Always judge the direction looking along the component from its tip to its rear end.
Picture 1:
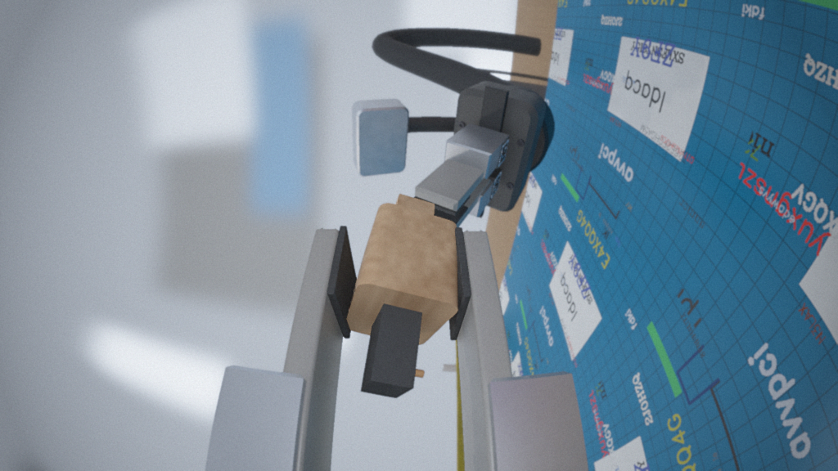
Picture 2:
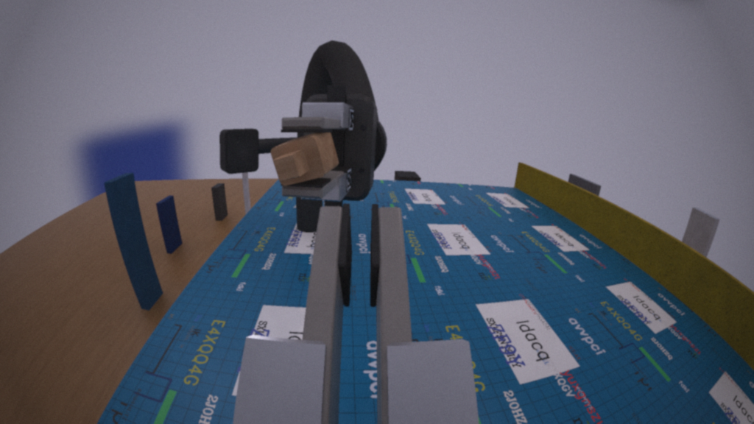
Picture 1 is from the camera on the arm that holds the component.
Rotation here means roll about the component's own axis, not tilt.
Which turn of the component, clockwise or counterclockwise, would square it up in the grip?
Clockwise
